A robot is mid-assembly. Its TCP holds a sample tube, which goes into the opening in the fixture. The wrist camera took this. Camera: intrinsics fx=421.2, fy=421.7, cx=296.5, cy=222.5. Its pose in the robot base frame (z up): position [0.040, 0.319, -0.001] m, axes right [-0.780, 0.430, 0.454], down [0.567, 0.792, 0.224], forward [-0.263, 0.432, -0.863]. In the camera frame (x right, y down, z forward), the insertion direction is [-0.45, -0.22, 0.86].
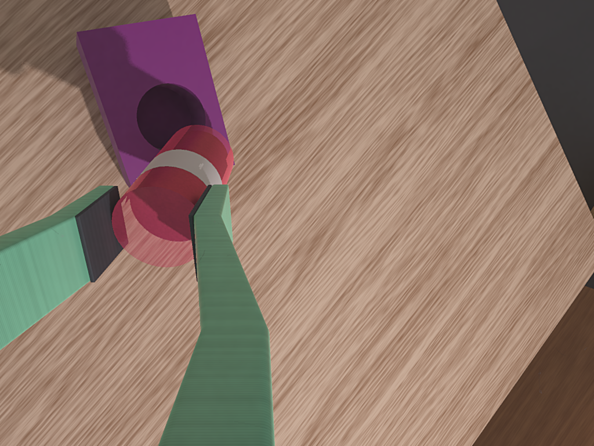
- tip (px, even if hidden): (201, 156)
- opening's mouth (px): (172, 118)
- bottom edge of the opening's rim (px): (174, 152)
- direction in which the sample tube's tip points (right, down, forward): [0.01, -0.49, 0.87]
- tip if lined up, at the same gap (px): (177, 118)
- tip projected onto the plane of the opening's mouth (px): (195, 154)
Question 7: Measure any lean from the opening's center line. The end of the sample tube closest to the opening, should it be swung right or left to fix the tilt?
It should be swung left.
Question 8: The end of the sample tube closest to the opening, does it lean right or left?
It leans right.
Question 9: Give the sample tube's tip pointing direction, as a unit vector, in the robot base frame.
[-0.51, -0.01, -0.86]
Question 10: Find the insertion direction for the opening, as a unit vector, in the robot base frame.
[0.00, 0.00, -1.00]
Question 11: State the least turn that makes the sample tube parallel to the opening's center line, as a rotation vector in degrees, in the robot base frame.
[1, -31, 0]
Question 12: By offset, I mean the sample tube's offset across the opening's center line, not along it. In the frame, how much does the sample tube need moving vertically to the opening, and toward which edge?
15 mm, toward the top edge
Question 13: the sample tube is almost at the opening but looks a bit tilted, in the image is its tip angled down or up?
its tip is angled up.
